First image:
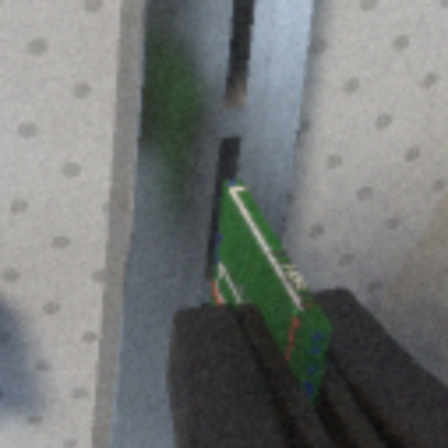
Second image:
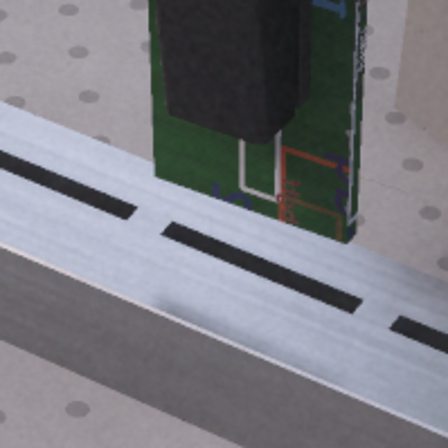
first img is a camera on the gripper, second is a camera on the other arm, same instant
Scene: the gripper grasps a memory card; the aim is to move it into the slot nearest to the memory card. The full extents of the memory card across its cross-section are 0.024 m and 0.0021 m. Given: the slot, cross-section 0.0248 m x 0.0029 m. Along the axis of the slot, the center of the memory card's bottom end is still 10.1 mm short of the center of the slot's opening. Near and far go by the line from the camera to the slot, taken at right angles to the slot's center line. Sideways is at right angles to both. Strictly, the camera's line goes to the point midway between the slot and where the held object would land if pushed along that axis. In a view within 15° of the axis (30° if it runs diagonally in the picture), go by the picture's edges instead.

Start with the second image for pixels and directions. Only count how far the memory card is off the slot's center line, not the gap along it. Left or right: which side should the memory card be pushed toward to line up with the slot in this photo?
right
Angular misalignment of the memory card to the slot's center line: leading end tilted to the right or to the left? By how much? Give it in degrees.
3° right
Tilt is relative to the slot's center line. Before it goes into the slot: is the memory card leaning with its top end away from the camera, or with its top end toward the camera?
away
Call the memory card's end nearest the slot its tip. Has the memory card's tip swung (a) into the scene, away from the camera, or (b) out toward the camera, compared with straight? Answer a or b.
b
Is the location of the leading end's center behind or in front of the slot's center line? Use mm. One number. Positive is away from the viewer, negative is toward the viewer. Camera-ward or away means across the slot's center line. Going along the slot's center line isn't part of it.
-2.4
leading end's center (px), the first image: (222, 256)
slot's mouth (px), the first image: (222, 211)
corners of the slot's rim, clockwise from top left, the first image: (220, 137), (241, 135), (223, 278), (203, 280)
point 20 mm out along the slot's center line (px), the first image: (265, 301)
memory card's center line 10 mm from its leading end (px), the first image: (244, 300)
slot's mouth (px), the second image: (260, 266)
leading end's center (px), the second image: (253, 206)
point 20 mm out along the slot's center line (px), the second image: (272, 116)
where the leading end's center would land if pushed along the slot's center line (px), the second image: (248, 280)
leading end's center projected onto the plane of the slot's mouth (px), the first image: (203, 213)
